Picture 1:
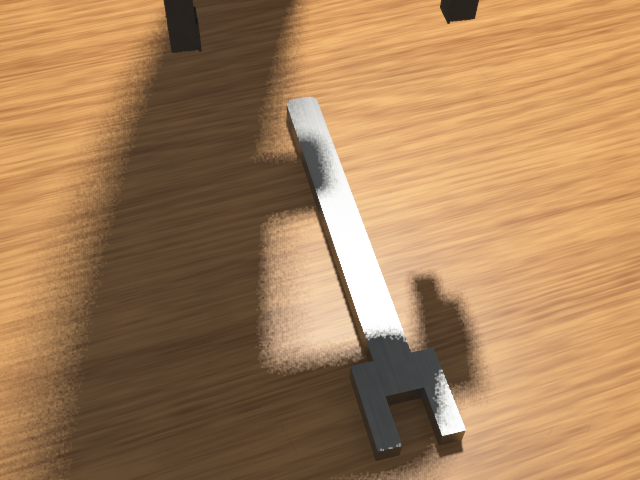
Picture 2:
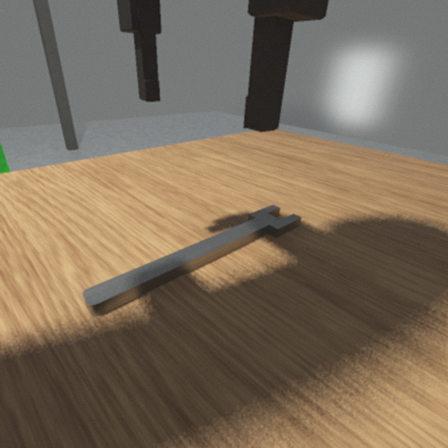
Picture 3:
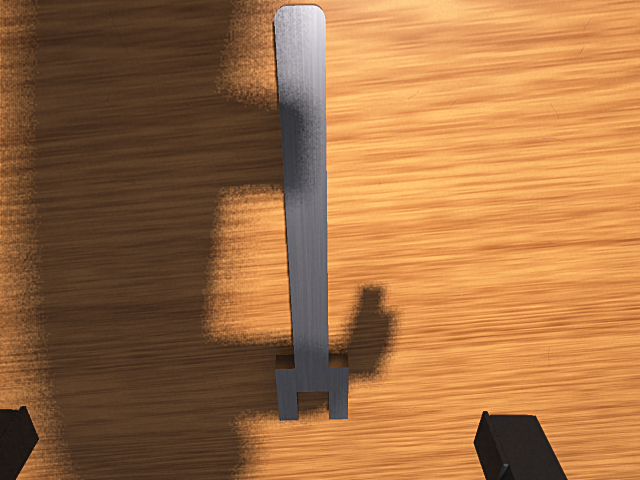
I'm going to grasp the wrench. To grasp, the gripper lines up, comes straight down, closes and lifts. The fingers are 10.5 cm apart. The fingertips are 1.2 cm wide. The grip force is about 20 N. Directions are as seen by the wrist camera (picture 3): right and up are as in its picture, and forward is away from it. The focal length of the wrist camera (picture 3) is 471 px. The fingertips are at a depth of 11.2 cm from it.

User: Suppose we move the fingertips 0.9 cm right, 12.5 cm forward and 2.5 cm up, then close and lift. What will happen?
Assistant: It's held firmly, and lifts cleanly.
